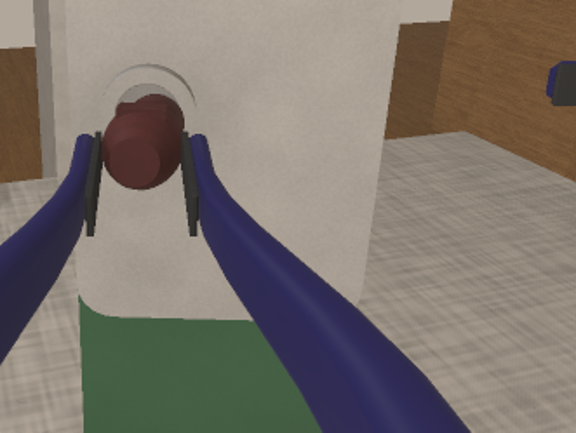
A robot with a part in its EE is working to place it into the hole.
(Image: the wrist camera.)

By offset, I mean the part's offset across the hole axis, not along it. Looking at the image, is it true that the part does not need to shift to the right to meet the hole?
Yes
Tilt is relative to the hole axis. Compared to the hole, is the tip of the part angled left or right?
Right.
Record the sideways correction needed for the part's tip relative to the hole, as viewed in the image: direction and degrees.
Left, 6°
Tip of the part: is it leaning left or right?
Right.
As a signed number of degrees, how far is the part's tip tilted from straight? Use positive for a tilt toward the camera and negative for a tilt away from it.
-4°
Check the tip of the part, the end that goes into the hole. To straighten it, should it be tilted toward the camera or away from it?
Toward the camera
